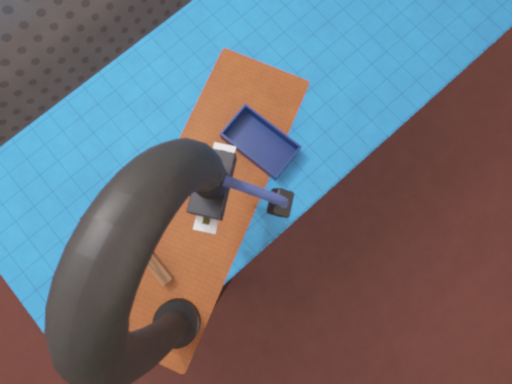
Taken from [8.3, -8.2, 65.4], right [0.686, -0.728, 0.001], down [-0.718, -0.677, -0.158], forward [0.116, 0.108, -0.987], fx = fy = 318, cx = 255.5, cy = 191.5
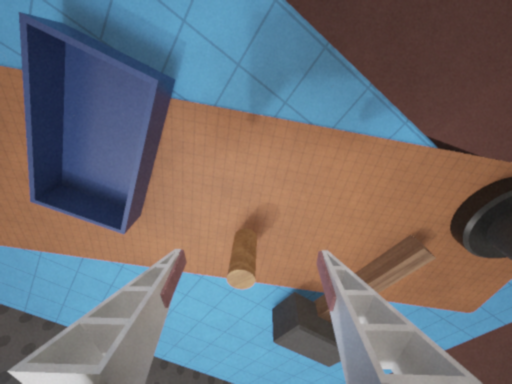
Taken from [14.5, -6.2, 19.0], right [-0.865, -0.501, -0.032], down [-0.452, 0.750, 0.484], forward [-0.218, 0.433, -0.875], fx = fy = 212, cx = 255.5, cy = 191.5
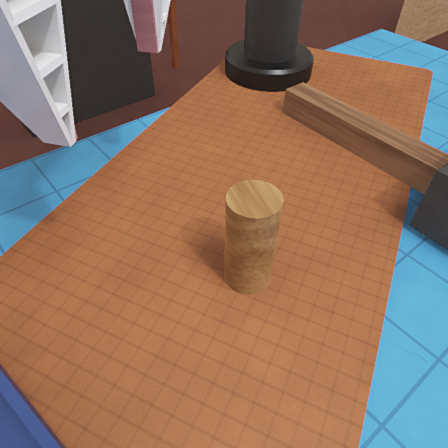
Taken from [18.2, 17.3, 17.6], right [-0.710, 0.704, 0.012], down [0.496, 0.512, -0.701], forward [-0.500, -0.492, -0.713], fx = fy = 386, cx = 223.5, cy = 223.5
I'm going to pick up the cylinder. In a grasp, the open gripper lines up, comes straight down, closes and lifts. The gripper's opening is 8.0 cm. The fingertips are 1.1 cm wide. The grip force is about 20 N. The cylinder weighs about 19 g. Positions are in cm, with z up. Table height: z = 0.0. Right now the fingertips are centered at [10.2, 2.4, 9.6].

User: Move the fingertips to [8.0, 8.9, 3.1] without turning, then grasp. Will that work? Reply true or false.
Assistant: true
